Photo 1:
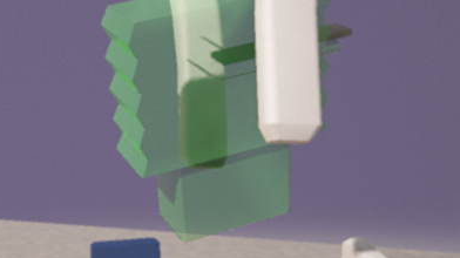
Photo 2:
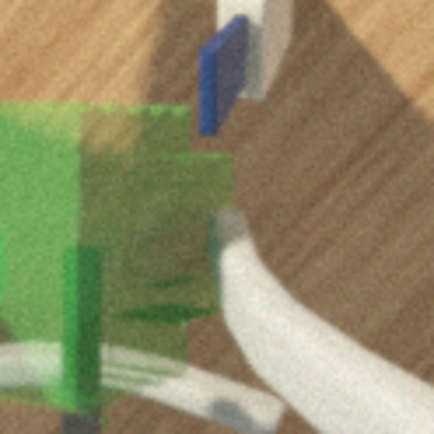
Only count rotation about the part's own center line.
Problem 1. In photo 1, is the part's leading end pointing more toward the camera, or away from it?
away
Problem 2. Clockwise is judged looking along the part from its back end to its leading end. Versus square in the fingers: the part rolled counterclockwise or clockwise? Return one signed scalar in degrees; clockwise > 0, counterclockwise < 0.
5
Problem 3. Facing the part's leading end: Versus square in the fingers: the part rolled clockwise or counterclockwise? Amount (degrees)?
counterclockwise, 5°
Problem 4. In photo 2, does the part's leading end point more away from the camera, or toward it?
away
